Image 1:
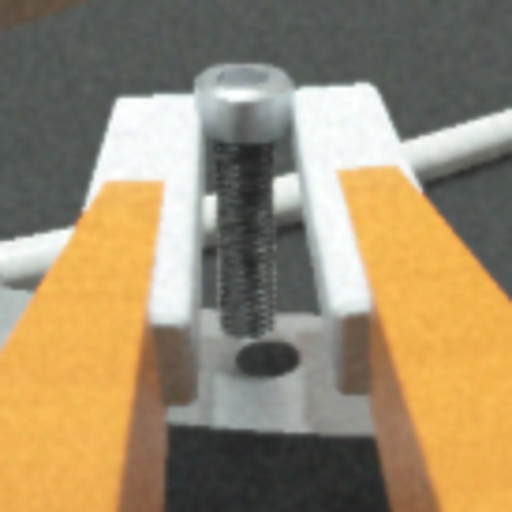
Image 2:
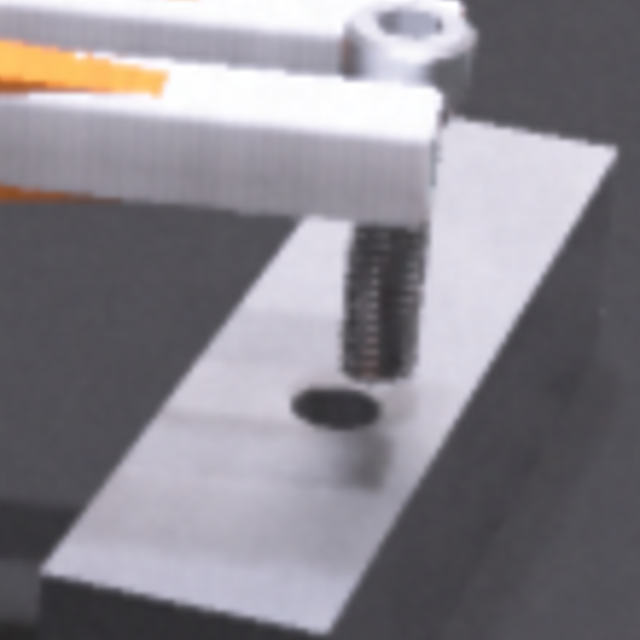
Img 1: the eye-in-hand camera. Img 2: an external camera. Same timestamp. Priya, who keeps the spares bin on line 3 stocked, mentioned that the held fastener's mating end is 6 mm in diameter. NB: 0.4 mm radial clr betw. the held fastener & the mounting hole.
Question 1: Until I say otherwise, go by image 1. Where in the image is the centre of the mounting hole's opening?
[268, 358]
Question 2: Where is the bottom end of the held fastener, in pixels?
[246, 326]
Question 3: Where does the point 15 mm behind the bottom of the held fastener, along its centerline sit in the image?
[244, 199]
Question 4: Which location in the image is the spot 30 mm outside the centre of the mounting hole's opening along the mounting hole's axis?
[257, 89]
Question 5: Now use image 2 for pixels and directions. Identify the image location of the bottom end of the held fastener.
[376, 368]
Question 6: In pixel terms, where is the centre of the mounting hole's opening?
[336, 407]
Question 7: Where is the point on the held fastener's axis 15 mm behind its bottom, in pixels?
[393, 185]
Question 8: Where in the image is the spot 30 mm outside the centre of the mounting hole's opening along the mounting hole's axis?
[365, 28]
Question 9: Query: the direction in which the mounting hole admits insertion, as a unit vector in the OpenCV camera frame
[-0.08, 0.90, 0.43]
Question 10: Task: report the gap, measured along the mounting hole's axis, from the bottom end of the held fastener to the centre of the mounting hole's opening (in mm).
2
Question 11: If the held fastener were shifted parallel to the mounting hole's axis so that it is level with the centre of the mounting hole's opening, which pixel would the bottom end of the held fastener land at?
[373, 398]
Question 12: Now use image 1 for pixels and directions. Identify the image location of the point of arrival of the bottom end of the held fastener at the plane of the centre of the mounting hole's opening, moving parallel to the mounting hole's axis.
[248, 345]
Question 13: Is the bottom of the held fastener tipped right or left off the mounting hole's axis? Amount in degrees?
2° left
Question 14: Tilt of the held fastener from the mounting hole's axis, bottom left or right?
left
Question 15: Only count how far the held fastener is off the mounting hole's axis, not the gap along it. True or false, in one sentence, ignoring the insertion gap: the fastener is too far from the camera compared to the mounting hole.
True, it is too far from the camera.
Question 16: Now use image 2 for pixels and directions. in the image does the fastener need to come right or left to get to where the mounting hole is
left
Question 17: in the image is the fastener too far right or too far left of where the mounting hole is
too far right
